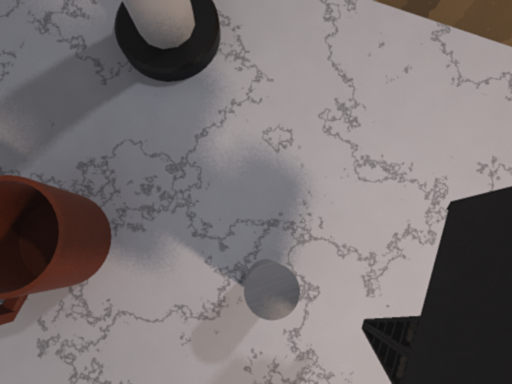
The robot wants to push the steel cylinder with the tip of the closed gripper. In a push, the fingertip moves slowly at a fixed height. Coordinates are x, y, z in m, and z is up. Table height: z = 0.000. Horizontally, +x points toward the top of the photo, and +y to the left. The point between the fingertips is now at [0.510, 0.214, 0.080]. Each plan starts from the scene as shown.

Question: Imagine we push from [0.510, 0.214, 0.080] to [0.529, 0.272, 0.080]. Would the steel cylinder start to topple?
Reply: Yes.

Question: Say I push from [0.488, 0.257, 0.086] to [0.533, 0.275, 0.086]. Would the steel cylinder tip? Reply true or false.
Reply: true

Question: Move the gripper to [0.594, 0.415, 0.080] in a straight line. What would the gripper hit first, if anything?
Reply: The steel cylinder
